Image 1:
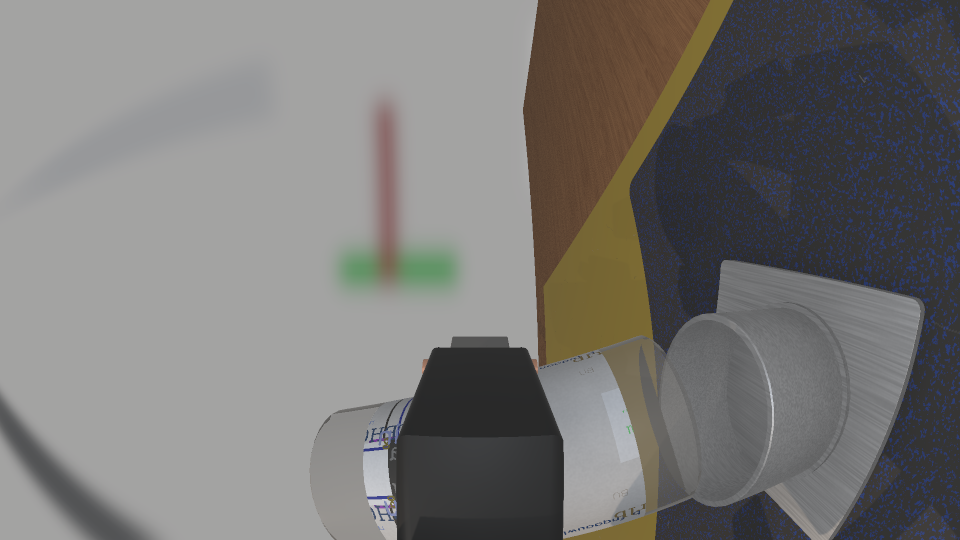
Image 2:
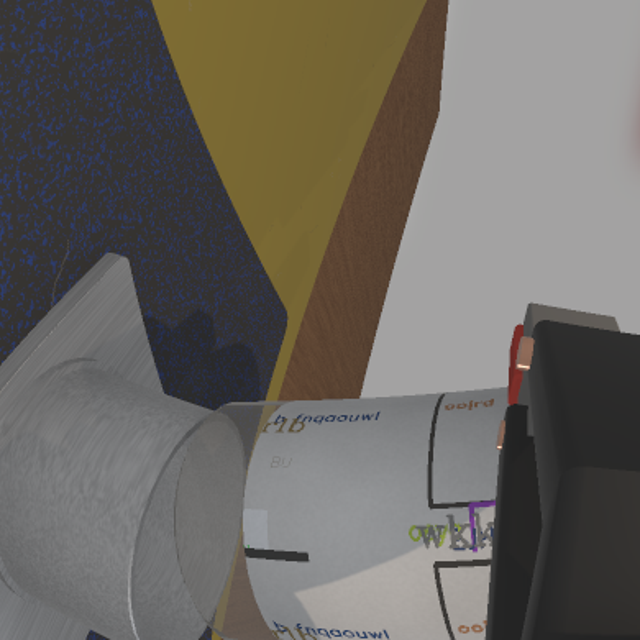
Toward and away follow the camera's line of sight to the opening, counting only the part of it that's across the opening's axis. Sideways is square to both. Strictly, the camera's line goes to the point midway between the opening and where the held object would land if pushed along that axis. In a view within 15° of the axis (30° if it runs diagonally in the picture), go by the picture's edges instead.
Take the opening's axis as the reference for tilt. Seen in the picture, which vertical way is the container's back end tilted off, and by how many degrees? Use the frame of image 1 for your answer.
Down, 11°
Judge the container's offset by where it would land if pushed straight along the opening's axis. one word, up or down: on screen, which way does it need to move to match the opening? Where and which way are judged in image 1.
down
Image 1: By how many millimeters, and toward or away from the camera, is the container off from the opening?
8 mm away from the camera.
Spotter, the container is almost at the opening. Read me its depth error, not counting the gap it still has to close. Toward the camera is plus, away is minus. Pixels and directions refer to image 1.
-8 mm
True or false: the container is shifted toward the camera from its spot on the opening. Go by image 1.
False
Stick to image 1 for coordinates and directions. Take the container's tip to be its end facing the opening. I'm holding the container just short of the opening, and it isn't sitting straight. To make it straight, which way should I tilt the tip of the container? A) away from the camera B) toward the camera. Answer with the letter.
A
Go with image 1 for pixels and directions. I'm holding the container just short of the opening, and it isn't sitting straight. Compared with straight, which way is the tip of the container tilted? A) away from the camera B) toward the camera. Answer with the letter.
B
